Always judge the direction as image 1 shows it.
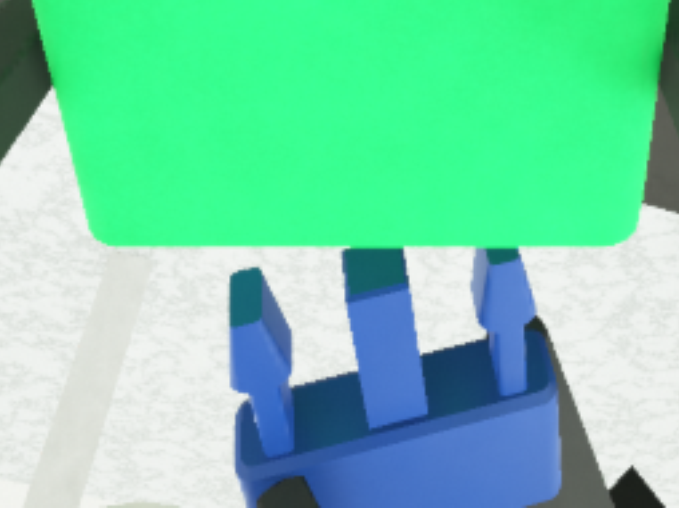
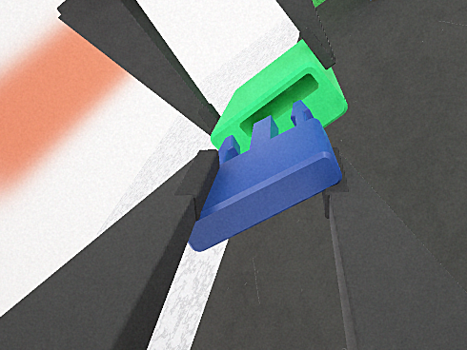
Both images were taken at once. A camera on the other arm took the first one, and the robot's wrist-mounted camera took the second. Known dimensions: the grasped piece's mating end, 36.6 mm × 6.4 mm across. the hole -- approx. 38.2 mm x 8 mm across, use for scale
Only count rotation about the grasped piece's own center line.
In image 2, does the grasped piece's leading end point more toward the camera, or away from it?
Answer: away
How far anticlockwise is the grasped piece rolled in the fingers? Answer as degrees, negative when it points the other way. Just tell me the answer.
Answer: -26
